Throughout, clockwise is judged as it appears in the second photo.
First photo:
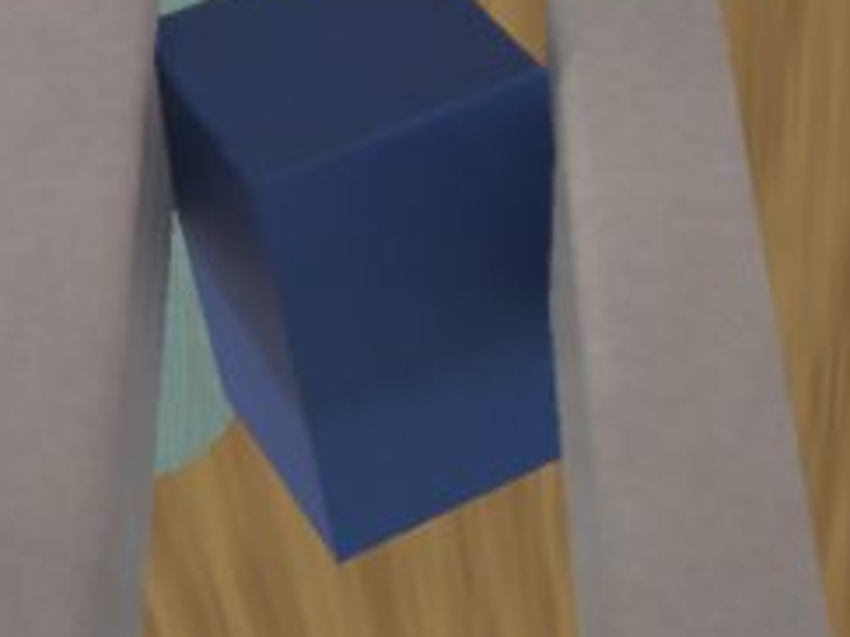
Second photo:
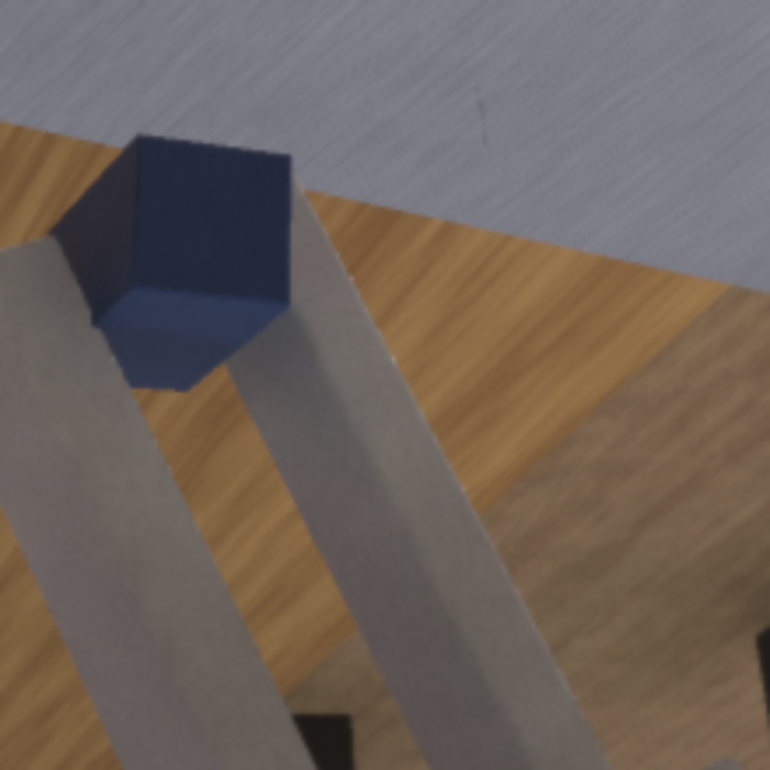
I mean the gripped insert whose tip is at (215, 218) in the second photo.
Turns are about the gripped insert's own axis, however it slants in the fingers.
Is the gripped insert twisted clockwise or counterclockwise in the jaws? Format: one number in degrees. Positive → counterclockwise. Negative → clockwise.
-26
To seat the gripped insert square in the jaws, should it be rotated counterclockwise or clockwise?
counterclockwise
